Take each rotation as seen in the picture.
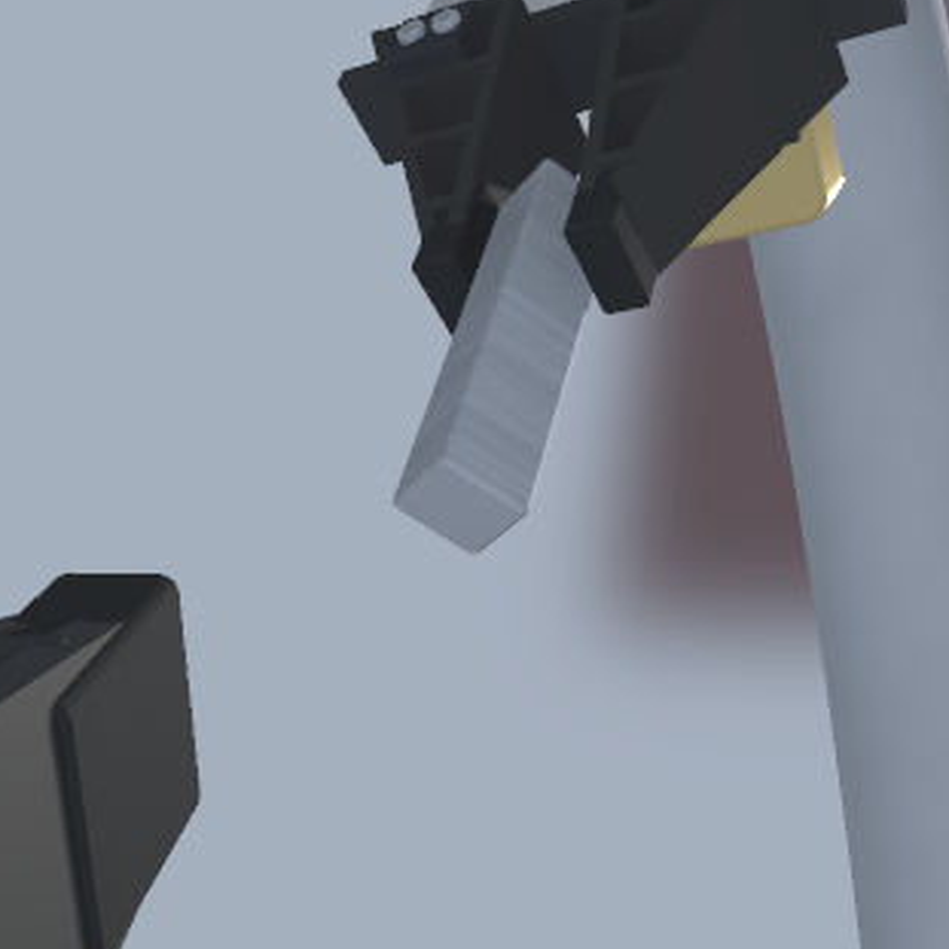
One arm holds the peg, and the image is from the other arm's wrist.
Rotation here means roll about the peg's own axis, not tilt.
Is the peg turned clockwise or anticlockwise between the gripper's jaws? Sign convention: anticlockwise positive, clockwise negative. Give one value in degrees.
29

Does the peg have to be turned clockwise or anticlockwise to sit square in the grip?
Clockwise
